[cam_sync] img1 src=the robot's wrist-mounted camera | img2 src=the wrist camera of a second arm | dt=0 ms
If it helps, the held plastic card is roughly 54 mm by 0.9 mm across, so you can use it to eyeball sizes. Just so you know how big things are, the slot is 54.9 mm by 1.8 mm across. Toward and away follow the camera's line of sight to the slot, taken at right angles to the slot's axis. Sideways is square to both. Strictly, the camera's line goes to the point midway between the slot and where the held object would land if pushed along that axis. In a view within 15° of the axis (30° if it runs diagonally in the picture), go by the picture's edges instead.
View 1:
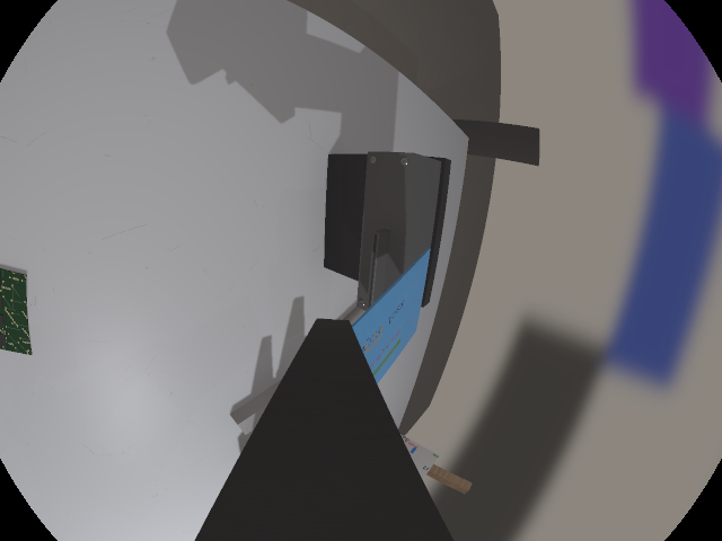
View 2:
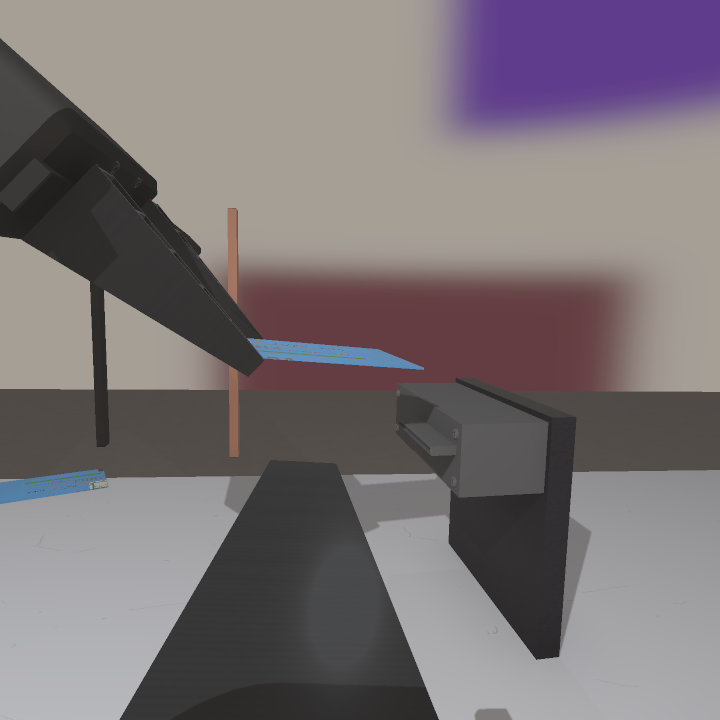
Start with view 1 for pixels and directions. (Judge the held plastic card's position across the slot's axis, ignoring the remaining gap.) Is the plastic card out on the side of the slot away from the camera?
No

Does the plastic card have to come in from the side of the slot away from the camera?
No

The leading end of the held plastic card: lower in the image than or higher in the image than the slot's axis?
lower

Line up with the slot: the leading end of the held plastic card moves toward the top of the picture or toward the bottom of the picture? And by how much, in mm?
up, 22.1 mm

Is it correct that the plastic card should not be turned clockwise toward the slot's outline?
Yes

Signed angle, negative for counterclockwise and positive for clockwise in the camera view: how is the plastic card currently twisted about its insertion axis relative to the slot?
3°
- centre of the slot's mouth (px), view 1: (371, 277)
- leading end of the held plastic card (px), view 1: (422, 294)
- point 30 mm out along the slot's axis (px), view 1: (338, 292)
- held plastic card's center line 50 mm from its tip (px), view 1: (370, 359)
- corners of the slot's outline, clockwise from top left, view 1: (374, 234), (376, 235), (369, 314), (367, 313)
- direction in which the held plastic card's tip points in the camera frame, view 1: [0.57, -0.44, 0.70]
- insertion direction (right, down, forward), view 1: [0.64, -0.25, 0.73]
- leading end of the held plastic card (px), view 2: (398, 358)
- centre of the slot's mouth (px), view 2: (412, 434)
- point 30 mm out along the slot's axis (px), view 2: (353, 436)
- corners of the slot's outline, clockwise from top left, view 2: (398, 420), (429, 448), (429, 452), (398, 423)
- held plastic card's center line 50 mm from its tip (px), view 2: (302, 350)
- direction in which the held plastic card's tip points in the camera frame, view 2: [0.93, 0.07, 0.37]
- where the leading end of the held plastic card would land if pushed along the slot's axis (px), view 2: (412, 358)
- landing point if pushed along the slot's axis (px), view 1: (428, 290)

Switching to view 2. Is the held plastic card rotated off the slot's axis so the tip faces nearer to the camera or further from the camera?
further
